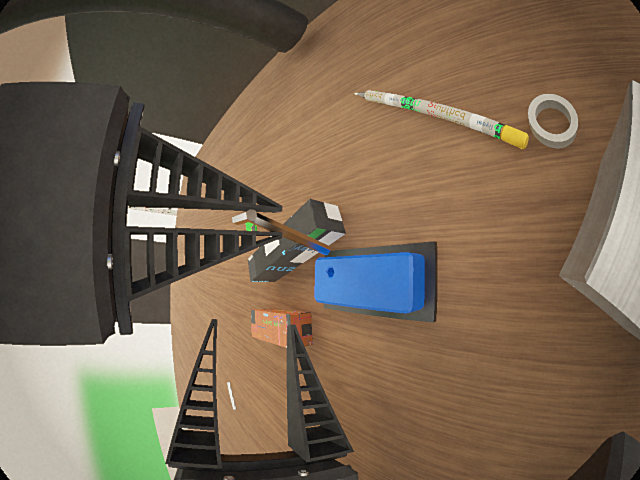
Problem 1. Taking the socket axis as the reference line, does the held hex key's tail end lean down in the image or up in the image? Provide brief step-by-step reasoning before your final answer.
Leading end at [327, 250]
50 mm back along its center line: [253, 217]
If it were straight, that would be at [249, 241]
The difference has a component of 25.2 px up in the image
At about 2.07 px/mm, that's 25.2 / 2.07 = 12.2 mm
Its tail end leans asin(12.2 / 50) = 14° that way, so its leading end points down in the image
Answer: Up
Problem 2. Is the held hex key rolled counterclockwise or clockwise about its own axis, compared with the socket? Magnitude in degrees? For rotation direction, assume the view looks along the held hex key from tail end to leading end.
Unclear from this view: somewhere between 28° clockwise and 6° counterclockwise. A closer look or another angle would help.
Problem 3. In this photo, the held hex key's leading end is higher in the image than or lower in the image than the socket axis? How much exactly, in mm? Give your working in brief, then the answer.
Leading end at [327, 250], socket at [329, 272]
Gap along the axis ≈ 3.2 mm
Pushed straight in, it lands at [331, 251]
Its miss has a component of 21.4 px up in the image
Scale that way ≈ 1.66 px/mm
Offset = 21.4 / 1.66 = 12.9 mm
Answer: Higher, 12.9 mm
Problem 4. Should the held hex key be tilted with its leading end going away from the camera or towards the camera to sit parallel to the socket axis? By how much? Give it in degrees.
Away, 3°
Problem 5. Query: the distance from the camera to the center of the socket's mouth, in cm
14.7 cm
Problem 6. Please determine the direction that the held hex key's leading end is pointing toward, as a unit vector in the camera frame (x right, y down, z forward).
[0.74, 0.35, 0.57]
